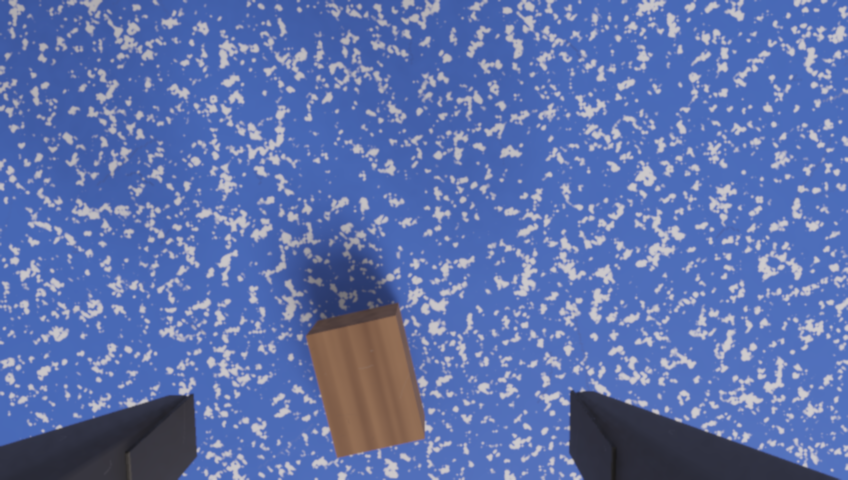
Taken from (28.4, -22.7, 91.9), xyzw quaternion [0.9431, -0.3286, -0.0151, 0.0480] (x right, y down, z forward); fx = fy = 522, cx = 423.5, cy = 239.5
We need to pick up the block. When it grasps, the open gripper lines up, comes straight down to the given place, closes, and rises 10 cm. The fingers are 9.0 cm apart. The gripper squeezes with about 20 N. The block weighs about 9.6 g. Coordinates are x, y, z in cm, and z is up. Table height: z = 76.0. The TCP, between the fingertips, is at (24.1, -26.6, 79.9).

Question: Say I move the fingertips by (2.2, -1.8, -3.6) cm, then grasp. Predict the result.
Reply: A finger hits the block on the way in.

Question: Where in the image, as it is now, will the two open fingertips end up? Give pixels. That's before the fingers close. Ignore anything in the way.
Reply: (337, 374) and (628, 372)

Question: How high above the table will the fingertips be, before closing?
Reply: 0.3 cm

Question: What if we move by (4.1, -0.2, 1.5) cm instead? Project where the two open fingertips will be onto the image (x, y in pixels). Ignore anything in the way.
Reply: (322, 347) and (754, 343)

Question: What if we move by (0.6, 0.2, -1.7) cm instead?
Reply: (234, 379) and (565, 376)

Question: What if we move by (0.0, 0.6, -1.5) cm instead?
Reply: (206, 384) and (541, 381)

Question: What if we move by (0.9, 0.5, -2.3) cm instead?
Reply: (243, 355) and (560, 353)

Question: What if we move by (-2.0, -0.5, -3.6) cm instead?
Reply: (208, 423) and (496, 420)
